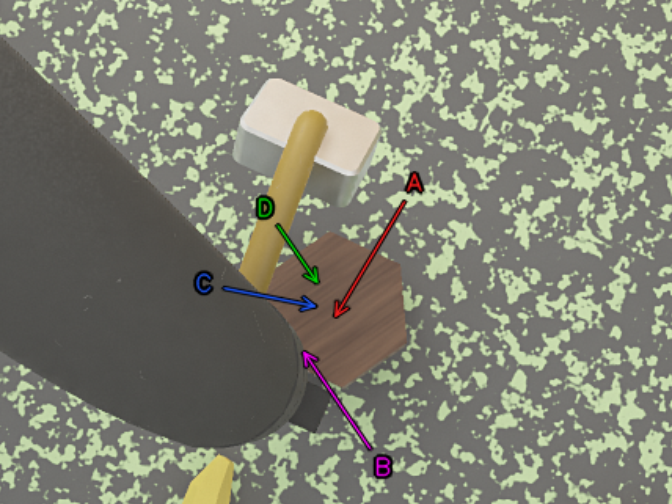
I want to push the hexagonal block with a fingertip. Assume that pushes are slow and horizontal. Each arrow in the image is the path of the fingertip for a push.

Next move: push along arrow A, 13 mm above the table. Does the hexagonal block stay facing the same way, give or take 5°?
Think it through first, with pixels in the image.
The push goes from (404, 201) to (335, 315).
In the image, it goes mostly down.
The center of mass is at (336, 312).
The push's line passes through the center of mass.
Pushing down, through the center of mass, slides it with almost no turn.
Answer: Yes.
